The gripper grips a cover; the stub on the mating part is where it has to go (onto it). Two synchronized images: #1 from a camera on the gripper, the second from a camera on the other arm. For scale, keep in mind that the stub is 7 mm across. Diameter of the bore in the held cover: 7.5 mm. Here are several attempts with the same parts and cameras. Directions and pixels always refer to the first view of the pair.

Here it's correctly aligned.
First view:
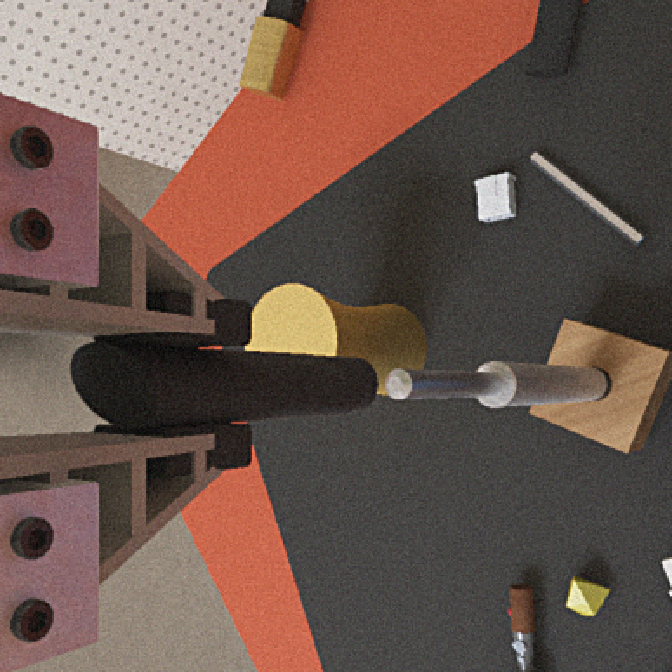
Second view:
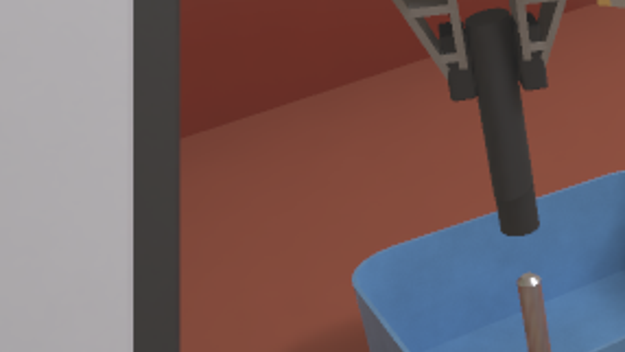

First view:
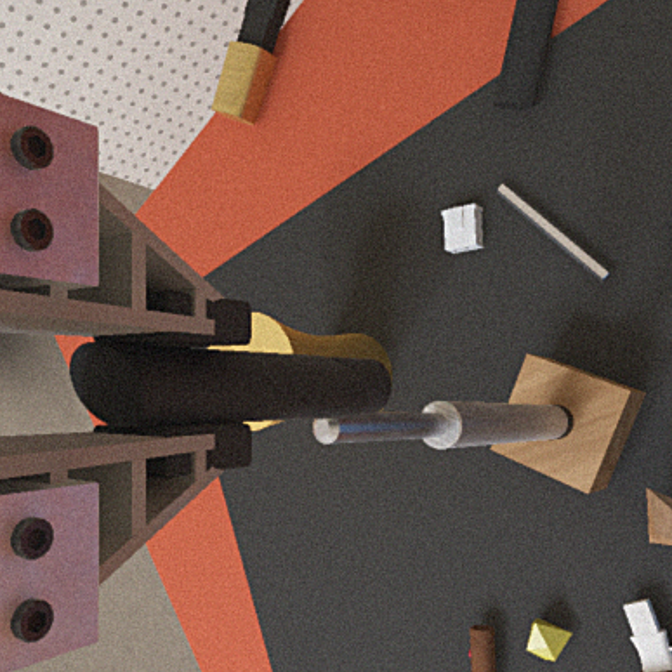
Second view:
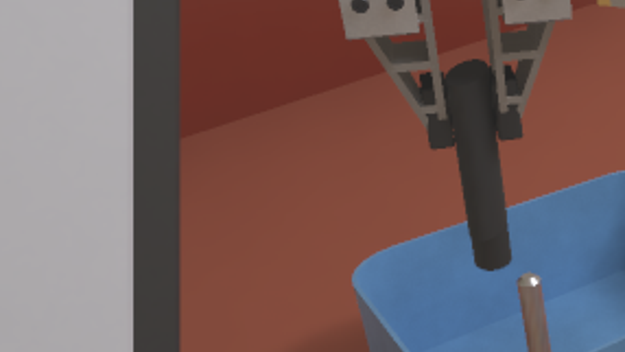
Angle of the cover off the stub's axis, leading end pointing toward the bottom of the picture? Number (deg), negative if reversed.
-1.5

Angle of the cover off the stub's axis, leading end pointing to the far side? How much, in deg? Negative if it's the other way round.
-5.3

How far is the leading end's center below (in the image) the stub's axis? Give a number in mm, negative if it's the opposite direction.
-8.8

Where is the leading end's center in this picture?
[369, 386]

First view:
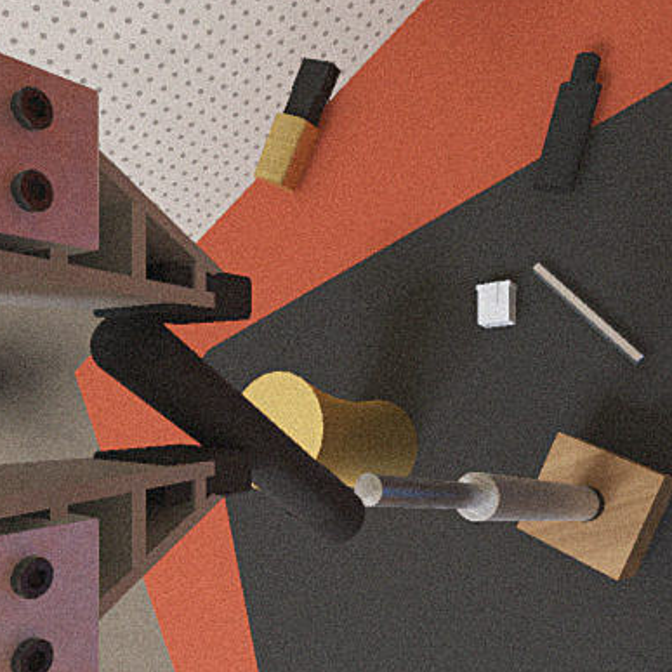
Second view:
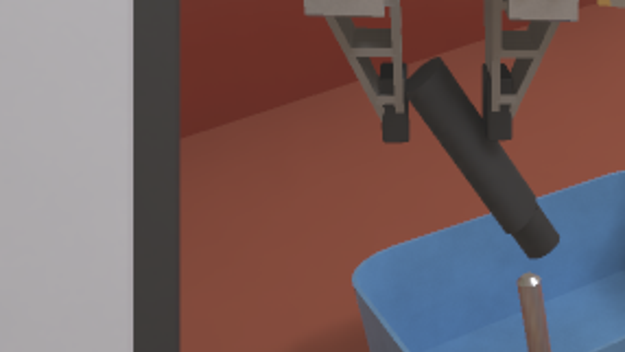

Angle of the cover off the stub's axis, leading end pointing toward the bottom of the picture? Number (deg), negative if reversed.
23.3

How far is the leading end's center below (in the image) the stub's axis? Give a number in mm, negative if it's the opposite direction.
5.9

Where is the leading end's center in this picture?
[341, 518]

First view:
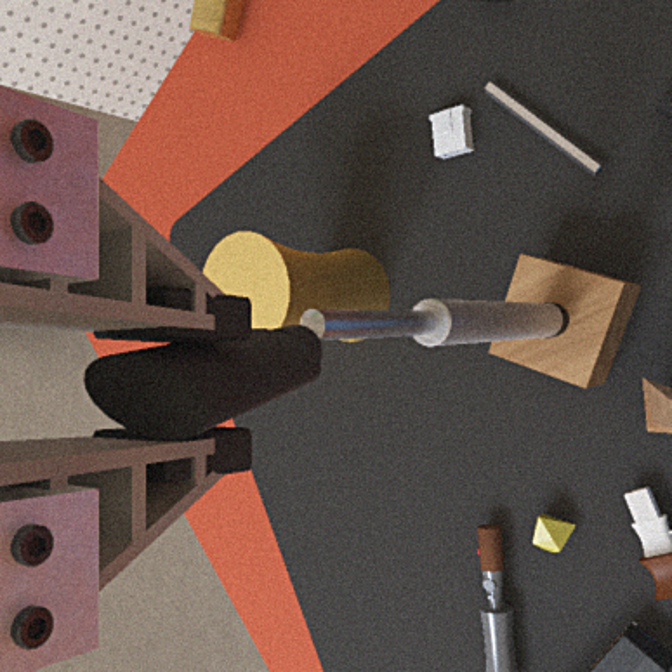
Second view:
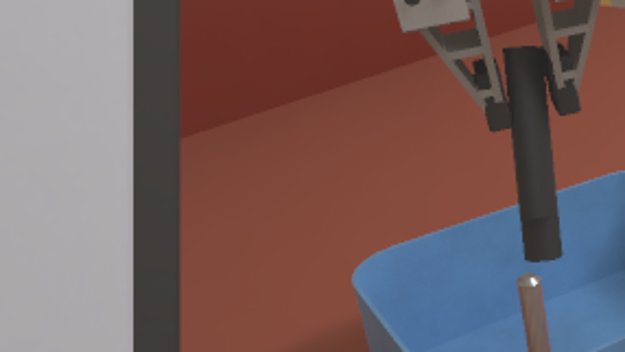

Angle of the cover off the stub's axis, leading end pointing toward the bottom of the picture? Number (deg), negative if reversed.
-4.0

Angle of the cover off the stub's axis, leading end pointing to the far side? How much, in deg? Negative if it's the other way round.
18.1

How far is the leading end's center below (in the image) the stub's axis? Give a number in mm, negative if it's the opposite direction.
5.4

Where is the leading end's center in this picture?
[297, 350]

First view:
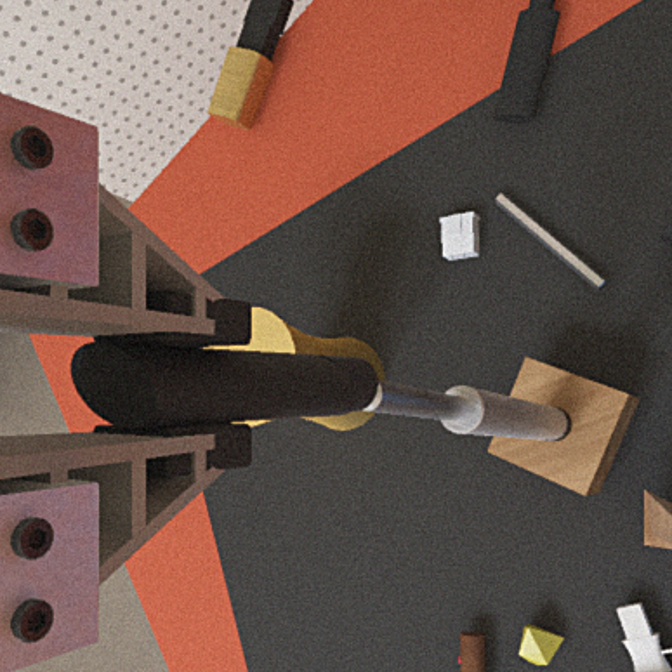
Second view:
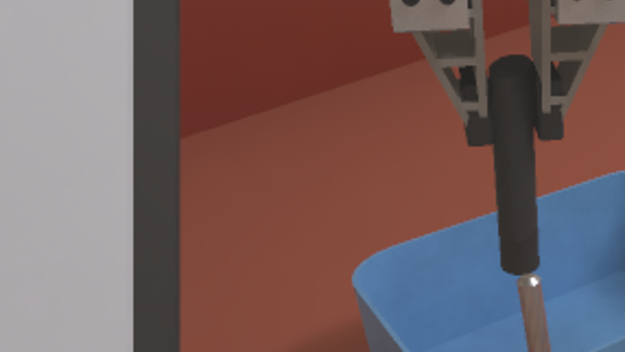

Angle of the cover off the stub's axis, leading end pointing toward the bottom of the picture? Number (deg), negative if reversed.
-5.5

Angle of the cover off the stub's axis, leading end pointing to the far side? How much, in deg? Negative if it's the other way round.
-3.4

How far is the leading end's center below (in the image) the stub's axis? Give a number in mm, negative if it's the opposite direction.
-1.7

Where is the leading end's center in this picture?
[355, 384]

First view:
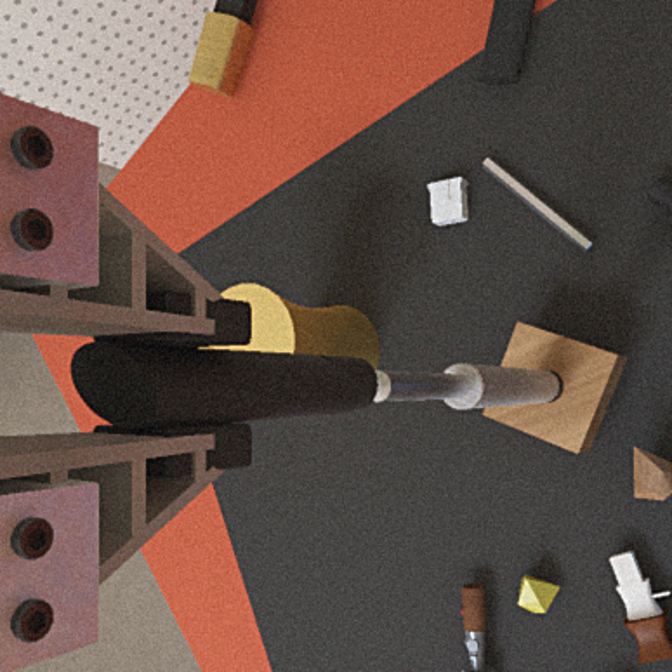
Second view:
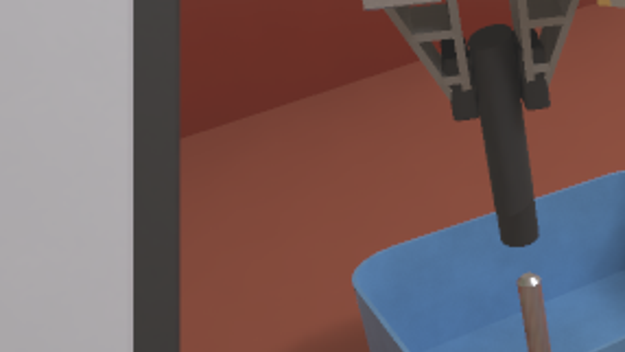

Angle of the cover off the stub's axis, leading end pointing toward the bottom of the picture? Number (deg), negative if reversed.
-0.2

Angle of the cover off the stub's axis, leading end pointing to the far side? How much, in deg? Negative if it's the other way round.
-5.3

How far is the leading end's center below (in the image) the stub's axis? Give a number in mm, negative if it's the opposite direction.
-0.4

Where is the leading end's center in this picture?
[355, 384]
